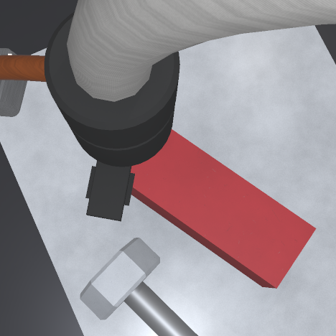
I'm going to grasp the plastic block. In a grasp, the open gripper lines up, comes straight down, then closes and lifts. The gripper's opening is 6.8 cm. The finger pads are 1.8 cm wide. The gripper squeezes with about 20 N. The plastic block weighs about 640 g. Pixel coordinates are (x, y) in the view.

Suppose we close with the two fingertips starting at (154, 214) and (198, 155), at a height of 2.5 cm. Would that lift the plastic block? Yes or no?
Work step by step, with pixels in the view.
Way in: clear.
The fingers overlap it by 4.4 cm from their tips.
Width at the pads: 6.0 cm
Once gripped, the pads press on it head-on.
Weight: about 640 g
Center of mass: (207, 203), 3.2 cm horizontally from the middle of where it's gripped
The pads can hold that.
Answer: Yes
